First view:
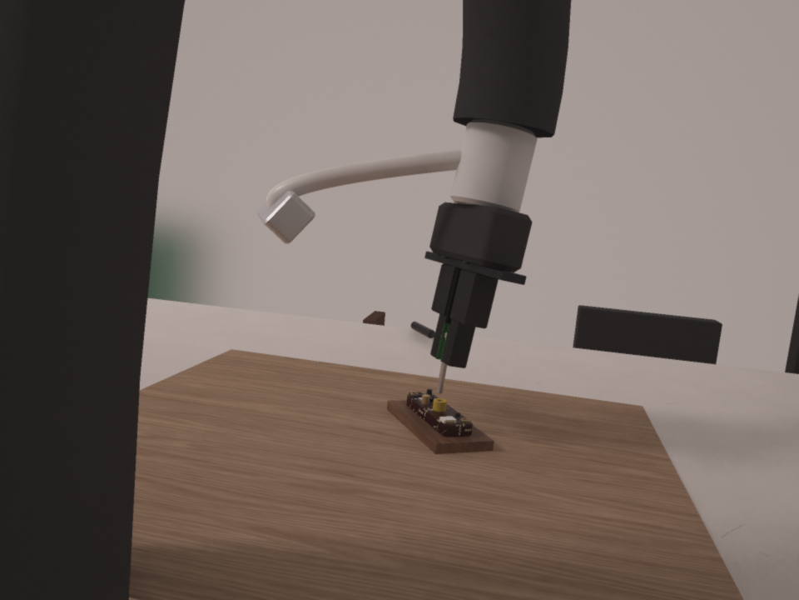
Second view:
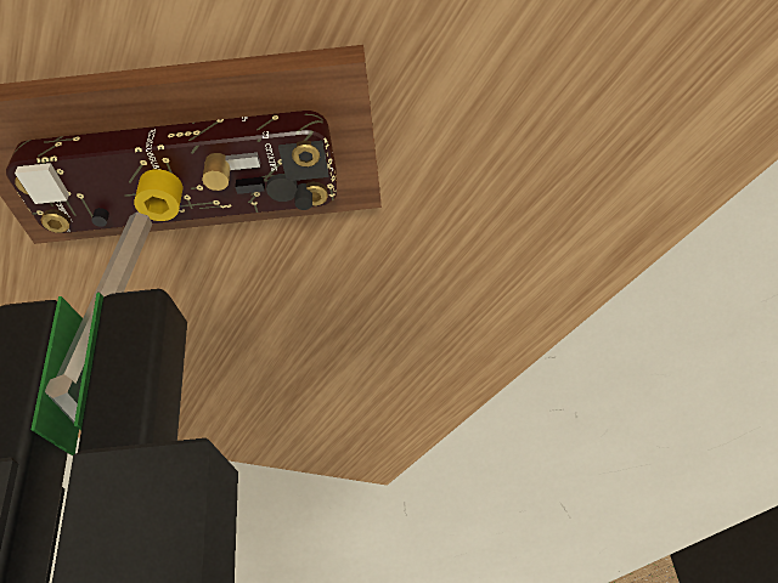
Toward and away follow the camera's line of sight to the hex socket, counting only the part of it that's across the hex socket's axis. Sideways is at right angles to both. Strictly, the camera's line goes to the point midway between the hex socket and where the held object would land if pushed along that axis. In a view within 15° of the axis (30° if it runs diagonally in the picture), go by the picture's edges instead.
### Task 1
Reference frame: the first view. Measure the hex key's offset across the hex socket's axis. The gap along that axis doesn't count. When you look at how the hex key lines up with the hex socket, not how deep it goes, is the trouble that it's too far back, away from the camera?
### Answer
No

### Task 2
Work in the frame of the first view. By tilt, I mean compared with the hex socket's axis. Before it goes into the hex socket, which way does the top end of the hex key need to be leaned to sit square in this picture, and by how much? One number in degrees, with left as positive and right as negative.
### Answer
4°

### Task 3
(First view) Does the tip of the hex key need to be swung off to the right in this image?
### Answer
Yes.

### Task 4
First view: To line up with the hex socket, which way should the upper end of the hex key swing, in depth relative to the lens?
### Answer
Away from the lens

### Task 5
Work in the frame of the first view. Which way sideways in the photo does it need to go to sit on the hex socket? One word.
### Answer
right

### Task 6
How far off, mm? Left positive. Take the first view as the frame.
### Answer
1.2 mm

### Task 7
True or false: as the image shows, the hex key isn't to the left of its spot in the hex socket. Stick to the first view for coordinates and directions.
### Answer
False
